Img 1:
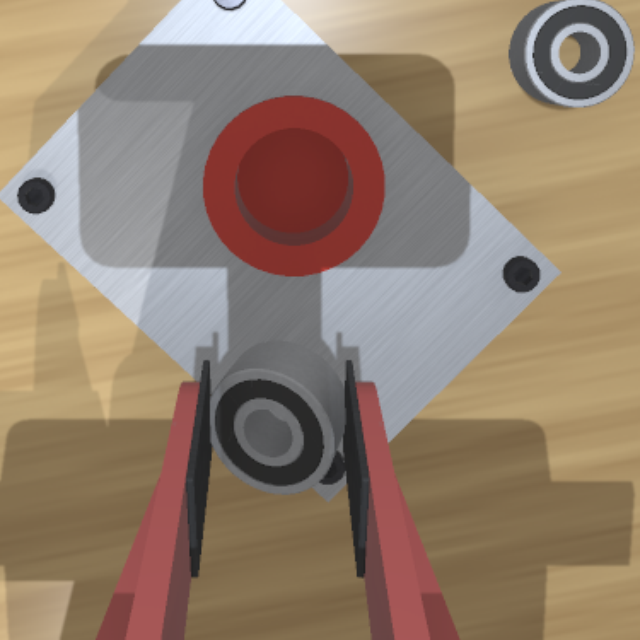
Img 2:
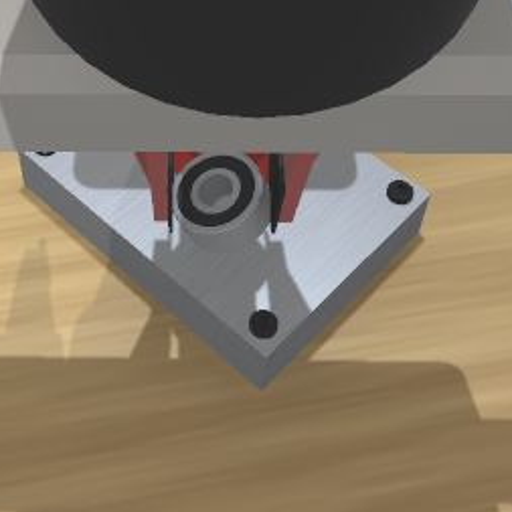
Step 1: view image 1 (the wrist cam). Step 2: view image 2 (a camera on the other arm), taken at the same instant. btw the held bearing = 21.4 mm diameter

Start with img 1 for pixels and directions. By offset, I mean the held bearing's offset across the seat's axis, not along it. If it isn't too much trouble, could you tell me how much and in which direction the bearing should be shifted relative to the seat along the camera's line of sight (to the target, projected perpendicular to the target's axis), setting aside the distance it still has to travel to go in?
33.3 mm toward the camera

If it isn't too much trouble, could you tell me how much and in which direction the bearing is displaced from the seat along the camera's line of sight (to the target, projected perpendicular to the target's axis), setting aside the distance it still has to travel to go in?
33.3 mm away from the camera

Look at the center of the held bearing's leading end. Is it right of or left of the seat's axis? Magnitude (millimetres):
left, 3.3 mm

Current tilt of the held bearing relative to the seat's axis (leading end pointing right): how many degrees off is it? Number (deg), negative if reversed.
19

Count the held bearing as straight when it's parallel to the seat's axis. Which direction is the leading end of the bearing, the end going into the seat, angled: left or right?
right

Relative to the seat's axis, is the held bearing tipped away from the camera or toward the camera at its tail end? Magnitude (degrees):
away, 5°
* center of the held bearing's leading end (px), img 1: [287, 400]
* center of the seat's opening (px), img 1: [294, 187]
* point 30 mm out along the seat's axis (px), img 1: [298, 225]
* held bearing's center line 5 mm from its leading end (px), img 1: [277, 416]
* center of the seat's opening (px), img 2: [227, 139]
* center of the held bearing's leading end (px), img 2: [227, 210]
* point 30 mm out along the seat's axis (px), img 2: [231, 59]
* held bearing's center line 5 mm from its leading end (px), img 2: [221, 200]
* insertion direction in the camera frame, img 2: [0.03, 0.68, 0.73]
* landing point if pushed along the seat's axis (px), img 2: [225, 247]
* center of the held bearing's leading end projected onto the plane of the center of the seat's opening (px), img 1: [286, 363]
